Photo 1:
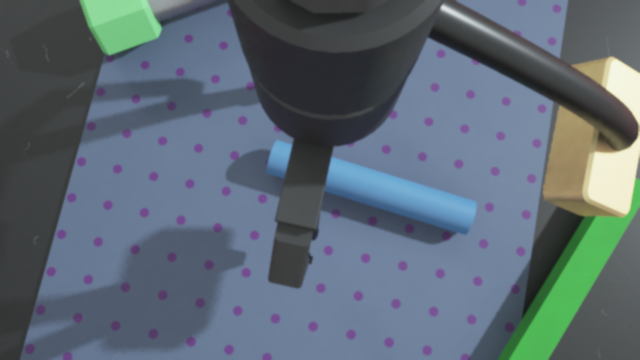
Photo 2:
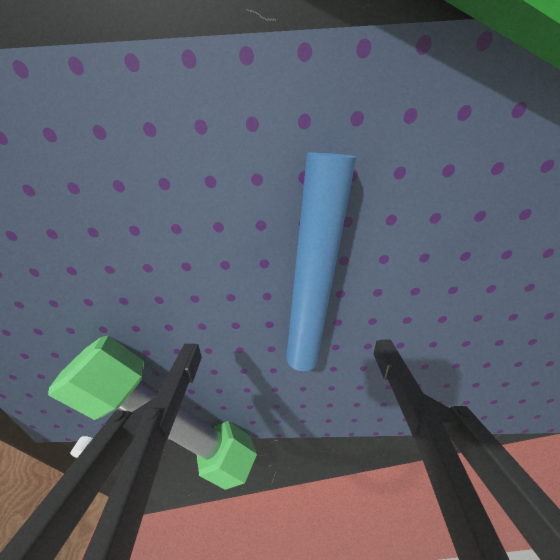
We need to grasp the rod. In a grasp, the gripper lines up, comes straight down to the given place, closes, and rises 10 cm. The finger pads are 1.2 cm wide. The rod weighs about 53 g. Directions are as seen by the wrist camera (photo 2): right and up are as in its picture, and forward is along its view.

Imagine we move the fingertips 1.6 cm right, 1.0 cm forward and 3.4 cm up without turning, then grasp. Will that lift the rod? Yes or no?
Yes
